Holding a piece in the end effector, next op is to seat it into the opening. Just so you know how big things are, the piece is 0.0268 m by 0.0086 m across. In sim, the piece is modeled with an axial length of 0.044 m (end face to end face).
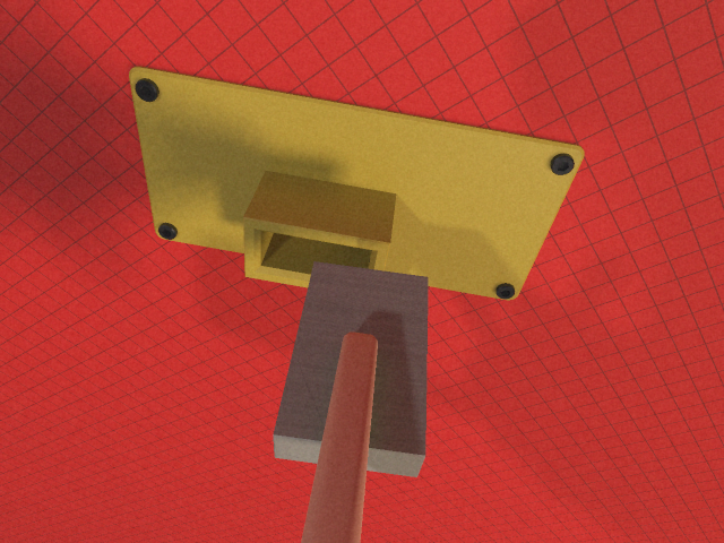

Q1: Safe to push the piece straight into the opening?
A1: No. Tilt the piece's tail end 3° closer to the camera, pivoting on its tip. Turn it 2° clockwise, as seen from its tail end. Shift the piece 15.2 mm left and 16.1 mm farther from the camera. Then slide it straight in.
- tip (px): (369, 281)
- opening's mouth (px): (313, 261)
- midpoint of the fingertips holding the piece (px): (357, 360)
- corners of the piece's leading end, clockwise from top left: (314, 260), (428, 276), (422, 300), (313, 285)
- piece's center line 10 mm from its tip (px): (365, 312)
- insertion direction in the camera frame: [0.11, -0.66, 0.74]
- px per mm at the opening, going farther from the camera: 2.6
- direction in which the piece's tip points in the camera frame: [0.10, -0.70, 0.71]
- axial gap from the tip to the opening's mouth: 20.2 mm
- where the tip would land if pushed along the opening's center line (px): (377, 229)
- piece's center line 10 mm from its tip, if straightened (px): (364, 311)
